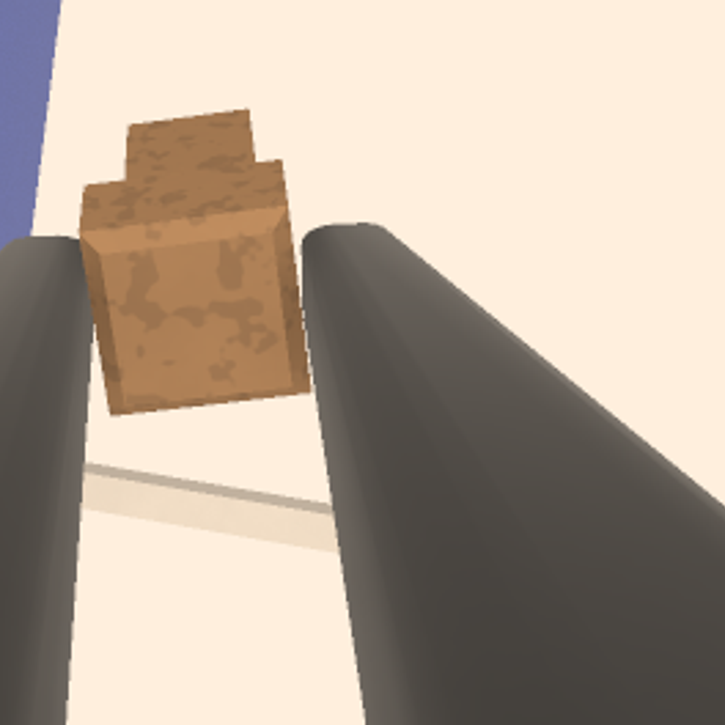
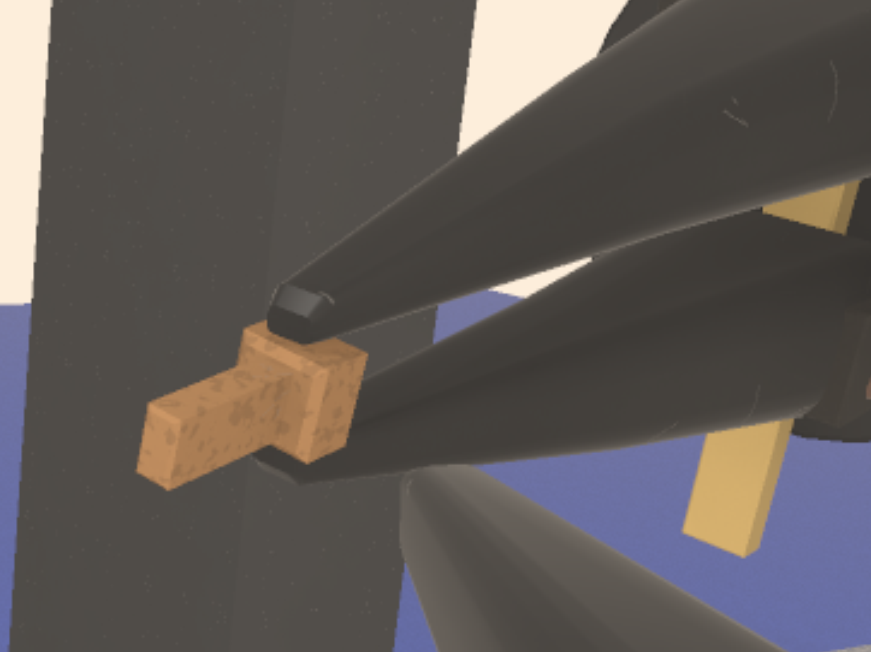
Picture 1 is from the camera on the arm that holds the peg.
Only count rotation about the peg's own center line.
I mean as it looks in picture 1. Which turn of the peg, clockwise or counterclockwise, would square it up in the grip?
Clockwise
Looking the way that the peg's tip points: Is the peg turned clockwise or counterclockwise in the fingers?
Counterclockwise
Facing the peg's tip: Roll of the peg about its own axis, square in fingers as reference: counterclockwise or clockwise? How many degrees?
Clockwise, 6°
